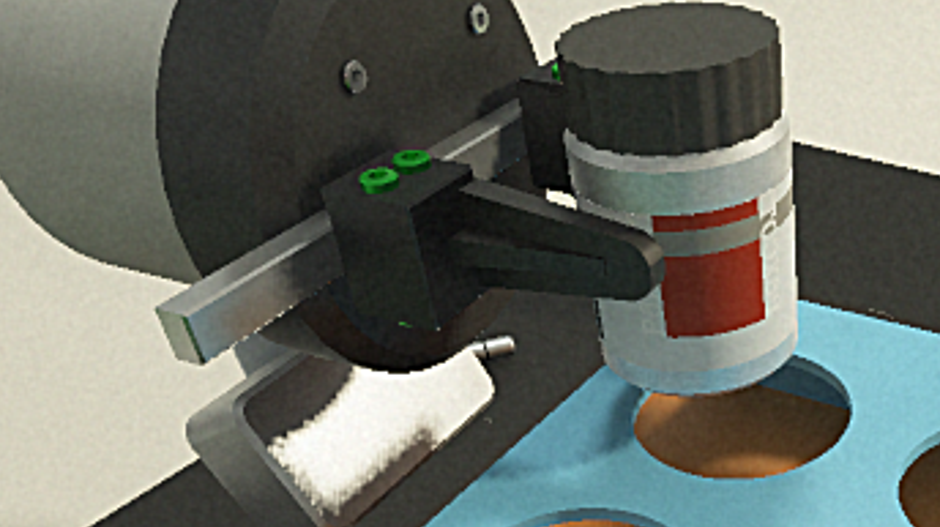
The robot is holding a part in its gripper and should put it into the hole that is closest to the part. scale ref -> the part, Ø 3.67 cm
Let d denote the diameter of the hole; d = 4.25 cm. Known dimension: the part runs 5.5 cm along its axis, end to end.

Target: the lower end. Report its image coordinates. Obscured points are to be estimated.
(701, 348)

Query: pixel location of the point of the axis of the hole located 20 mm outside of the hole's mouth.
(735, 318)

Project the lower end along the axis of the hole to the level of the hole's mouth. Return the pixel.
(705, 395)

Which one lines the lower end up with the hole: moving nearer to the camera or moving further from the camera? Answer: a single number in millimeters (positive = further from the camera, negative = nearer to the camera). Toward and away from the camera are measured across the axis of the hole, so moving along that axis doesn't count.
-5.8

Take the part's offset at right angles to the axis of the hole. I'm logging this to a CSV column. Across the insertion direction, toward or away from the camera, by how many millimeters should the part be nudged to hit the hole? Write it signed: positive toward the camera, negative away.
5.8

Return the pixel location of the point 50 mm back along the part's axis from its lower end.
(671, 71)

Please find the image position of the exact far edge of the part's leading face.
(698, 306)

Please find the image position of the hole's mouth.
(741, 409)

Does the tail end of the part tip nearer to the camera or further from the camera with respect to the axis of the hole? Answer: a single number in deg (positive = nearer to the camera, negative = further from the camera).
-1

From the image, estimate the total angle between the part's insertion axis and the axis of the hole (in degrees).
2°
